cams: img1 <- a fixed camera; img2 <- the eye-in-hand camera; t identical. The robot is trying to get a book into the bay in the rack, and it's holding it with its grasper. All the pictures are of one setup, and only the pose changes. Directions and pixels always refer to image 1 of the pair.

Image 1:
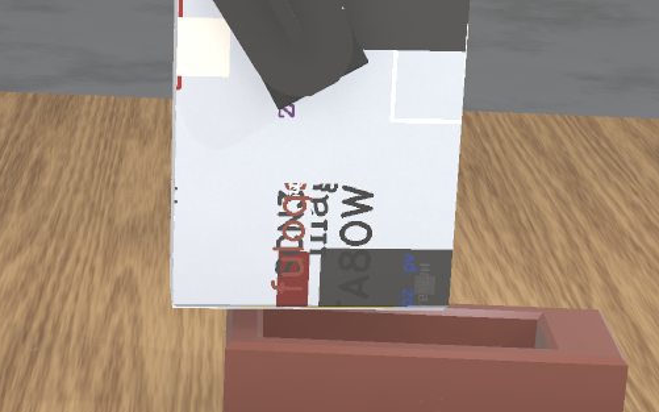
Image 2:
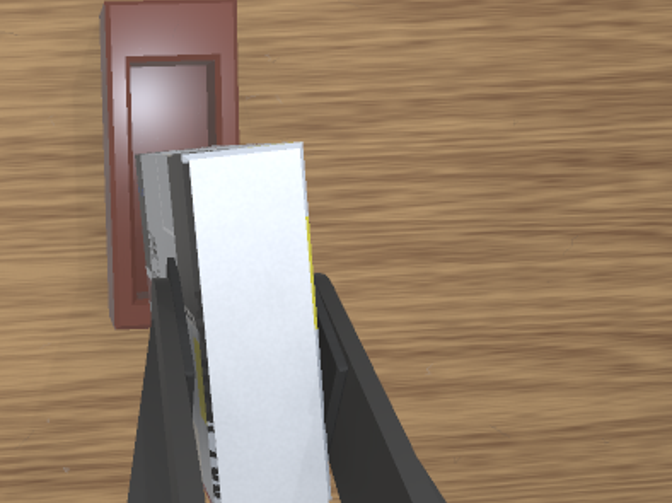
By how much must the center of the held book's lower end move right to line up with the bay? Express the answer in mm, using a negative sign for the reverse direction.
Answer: +24
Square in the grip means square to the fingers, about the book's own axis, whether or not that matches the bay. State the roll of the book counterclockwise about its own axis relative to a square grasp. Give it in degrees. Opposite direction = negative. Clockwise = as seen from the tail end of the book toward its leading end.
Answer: +4
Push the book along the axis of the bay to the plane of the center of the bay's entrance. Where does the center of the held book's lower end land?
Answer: [305, 320]
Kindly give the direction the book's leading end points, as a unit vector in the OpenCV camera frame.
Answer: [-0.04, 0.94, 0.35]
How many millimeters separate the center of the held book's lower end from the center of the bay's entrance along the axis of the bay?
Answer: 6 mm

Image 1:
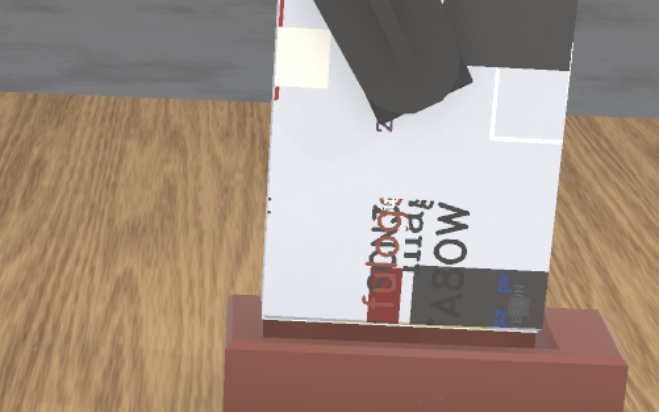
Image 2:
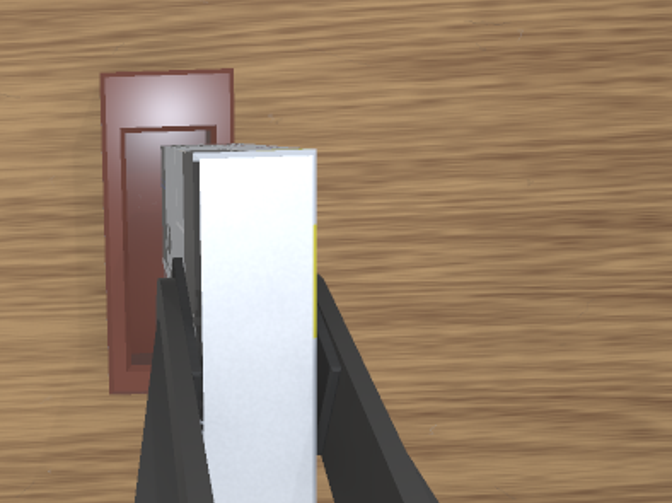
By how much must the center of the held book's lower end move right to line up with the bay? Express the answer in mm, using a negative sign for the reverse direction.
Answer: +1
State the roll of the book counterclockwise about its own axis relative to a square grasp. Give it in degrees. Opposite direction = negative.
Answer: 0
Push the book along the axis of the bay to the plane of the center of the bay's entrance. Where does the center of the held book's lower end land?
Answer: [397, 334]
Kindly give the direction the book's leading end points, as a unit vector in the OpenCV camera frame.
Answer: [-0.06, 0.93, 0.35]
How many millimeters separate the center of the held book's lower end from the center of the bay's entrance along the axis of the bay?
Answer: 5 mm
